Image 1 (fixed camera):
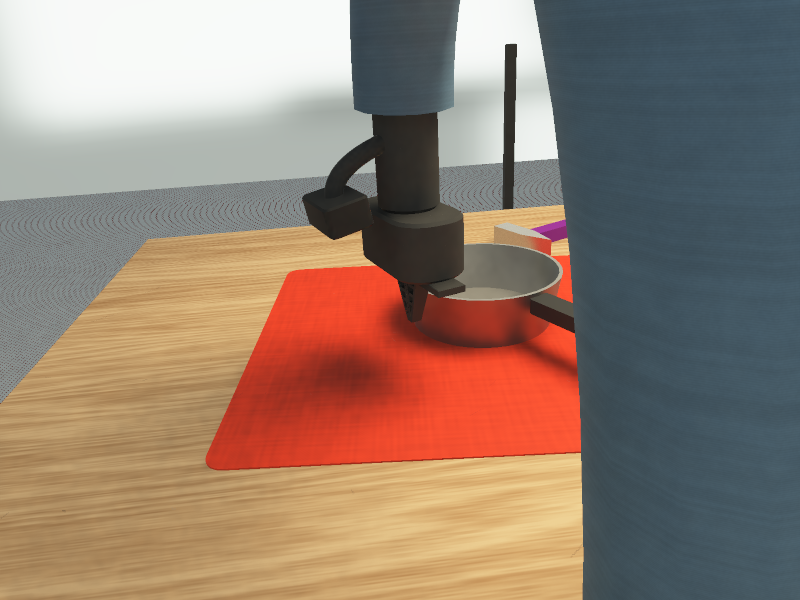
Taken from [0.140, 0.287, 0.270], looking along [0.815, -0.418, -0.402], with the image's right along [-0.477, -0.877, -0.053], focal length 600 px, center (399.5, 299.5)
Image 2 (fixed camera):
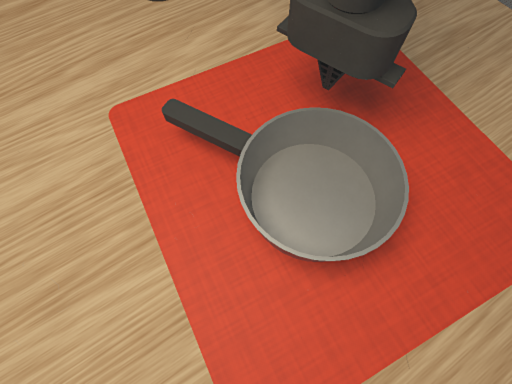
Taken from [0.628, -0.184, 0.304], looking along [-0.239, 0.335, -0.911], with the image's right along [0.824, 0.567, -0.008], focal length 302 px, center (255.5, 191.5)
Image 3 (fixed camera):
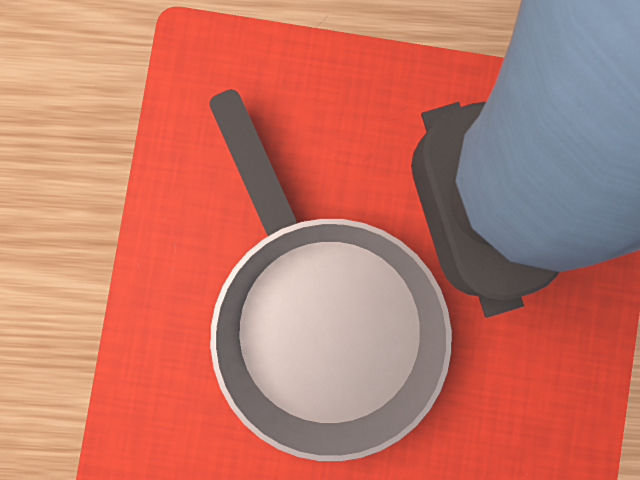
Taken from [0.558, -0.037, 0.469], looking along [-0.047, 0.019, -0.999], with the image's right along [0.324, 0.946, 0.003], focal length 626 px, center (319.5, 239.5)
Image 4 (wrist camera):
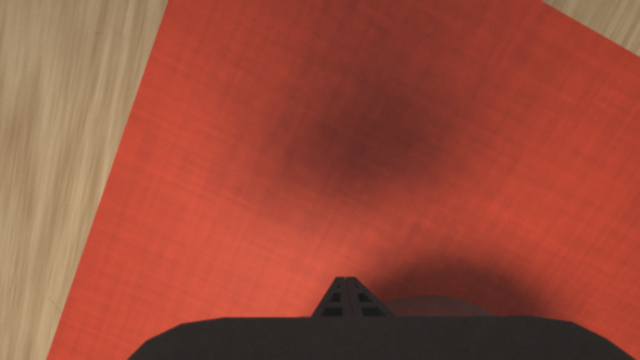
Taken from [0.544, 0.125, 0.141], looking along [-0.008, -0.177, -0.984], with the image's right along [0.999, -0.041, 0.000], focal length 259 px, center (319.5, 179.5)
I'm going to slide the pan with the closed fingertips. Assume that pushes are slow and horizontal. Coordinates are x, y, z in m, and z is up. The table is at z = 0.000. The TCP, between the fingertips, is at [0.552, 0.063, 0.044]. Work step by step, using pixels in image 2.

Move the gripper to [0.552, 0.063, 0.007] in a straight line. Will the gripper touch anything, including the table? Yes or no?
Path of the gripper's tip: [327, 86] to [321, 108]
Height above the table: 0.044 m to 0.007 m
Nothing is in the way.
Answer: No
